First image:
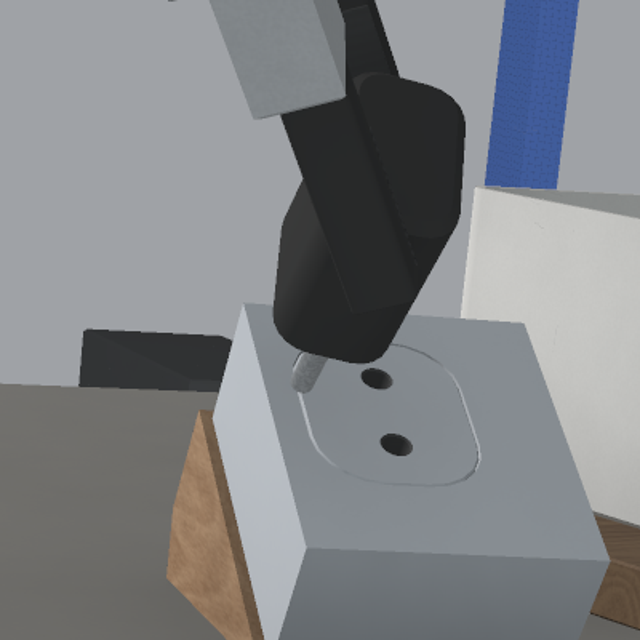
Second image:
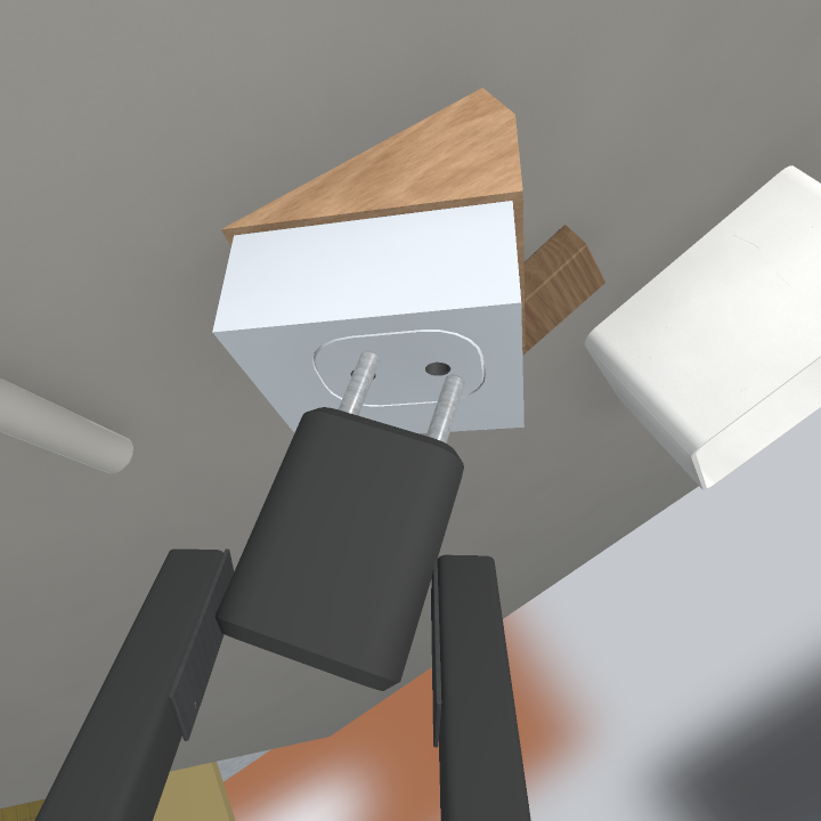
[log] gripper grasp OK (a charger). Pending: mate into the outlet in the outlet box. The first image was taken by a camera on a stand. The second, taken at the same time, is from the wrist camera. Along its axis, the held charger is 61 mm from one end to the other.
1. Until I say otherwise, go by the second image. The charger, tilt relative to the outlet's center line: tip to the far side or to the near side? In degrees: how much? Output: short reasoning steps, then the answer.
If it were straight, the charger would be seen about 58° from end-on
It's seen about 63° from end-on
Its tail end leans 63 - 58 = 5° to the far side, so its tip points to the near side
Final answer: near side, 5°
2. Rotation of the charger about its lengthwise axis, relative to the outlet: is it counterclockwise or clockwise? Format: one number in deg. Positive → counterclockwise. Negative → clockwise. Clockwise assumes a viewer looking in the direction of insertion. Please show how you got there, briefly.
Across its tip, its midline runs from [362, 352] to [465, 381]
Matched to the outlet, that would run from [364, 357] to [465, 376]
So it's rolled about 11° clockwise
Final answer: -11
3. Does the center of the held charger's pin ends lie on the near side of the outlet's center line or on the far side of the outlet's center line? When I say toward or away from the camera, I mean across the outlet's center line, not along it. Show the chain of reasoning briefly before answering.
The second image: tip at [413, 366], outlet at [400, 372]
The first image: tip at [304, 343], outlet at [386, 411]
Let g be the gap along the axis, d the offset away from the second image's camera, and s the offset to the right in the second image
s ≈ 3.0 mm
In the second image it looks -1.2 mm out along the axis: 0.85 g + 0.53 d - 0.01 s = -1.2
In the first image it looks -18.4 mm across the axis (right is positive): 0.98 d - 0.19 s = -18.4
Solving: g = 10.0 mm, d = -18.2 mm
Final answer: near side
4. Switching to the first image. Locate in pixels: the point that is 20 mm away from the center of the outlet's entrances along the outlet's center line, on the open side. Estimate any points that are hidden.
[412, 329]
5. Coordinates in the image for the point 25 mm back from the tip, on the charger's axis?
[343, 267]
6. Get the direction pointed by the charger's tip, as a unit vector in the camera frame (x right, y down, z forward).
[-0.32, 0.48, 0.82]
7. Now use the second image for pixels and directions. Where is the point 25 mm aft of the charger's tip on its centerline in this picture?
[374, 473]
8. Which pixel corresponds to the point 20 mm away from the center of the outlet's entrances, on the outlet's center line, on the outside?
[397, 445]
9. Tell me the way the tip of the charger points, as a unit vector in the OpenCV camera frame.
[0.31, -0.87, 0.39]
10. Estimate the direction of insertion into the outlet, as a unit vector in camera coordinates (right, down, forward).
[0.02, -0.88, 0.47]
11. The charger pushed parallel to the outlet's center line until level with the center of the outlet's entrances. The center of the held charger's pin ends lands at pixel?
[414, 329]
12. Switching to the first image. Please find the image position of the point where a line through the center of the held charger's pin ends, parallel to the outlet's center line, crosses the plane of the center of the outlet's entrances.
[293, 383]
